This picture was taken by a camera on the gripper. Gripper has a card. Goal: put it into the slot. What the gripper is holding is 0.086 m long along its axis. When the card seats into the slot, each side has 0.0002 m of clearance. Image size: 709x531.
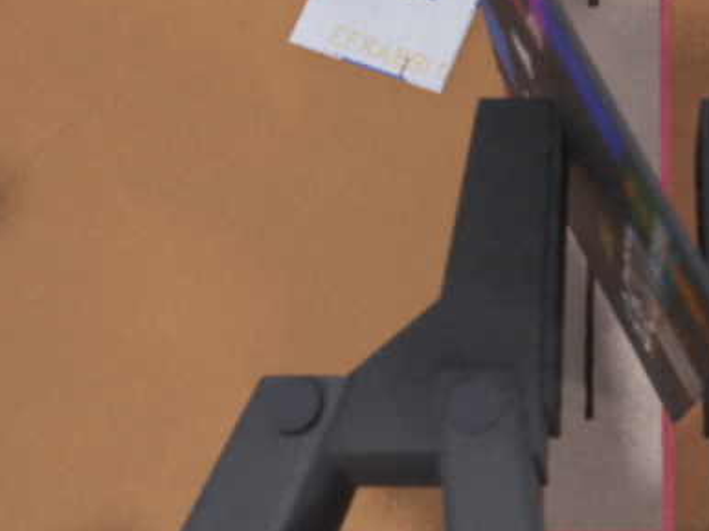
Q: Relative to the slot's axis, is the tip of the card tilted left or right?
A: left
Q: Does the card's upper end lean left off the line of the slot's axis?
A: no
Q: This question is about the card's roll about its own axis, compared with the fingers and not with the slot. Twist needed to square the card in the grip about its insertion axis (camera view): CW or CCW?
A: CW
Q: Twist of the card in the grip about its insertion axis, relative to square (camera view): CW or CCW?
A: CCW
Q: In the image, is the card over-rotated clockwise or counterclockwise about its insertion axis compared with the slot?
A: counterclockwise
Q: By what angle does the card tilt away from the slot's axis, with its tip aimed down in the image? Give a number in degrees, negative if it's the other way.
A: 1
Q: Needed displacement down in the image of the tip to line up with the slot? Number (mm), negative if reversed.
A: -4.2
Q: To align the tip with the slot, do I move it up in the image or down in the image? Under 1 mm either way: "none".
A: up
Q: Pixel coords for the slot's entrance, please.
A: [590, 237]
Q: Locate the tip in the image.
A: [590, 262]
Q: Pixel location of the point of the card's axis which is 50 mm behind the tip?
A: [580, 165]
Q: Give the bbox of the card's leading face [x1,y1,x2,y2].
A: [513, 118, 673, 417]
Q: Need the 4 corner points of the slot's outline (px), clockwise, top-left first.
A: [588, 76], [596, 76], [593, 411], [584, 411]
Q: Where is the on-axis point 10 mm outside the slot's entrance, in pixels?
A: [587, 223]
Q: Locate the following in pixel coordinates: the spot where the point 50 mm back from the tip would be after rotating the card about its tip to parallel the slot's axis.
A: [566, 175]
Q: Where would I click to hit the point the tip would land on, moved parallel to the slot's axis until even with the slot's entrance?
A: [591, 264]
